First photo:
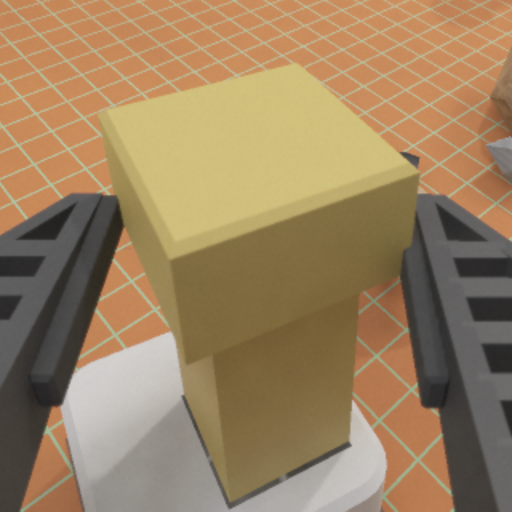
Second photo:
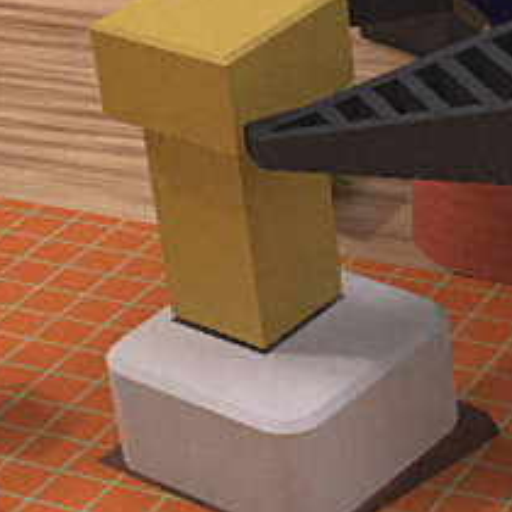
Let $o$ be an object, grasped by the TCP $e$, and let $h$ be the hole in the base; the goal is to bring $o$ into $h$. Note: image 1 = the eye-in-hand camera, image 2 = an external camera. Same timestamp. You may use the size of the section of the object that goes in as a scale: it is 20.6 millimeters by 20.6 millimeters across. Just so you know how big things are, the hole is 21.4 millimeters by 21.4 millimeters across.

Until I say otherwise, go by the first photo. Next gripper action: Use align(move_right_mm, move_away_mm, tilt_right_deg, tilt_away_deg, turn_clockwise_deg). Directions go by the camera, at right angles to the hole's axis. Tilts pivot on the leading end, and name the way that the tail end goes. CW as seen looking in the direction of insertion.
align(0.0, 0.0, 1, 0, 0)
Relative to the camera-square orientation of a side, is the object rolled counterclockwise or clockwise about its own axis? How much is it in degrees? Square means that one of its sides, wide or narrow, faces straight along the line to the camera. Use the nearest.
Counterclockwise, 22°
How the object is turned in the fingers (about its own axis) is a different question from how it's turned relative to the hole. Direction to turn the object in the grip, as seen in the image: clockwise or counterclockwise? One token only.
clockwise
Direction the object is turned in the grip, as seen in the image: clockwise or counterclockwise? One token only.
counterclockwise
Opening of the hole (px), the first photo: (263, 419)
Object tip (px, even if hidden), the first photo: (263, 417)
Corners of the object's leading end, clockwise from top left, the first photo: (187, 395), (289, 350), (345, 440), (232, 499)
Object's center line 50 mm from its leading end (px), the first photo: (250, 178)
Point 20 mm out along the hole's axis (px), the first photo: (260, 340)
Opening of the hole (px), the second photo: (258, 307)
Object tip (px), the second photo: (257, 304)
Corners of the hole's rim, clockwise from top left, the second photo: (169, 320), (251, 263), (347, 295), (265, 355)
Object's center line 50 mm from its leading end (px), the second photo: (221, 41)
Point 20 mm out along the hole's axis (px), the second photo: (243, 206)
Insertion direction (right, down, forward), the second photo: [0.17, 0.86, 0.49]
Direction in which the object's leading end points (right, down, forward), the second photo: [0.16, 0.85, 0.49]
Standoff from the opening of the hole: 0.6 mm
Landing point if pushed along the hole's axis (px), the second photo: (257, 307)
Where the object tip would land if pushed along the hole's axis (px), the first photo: (264, 419)
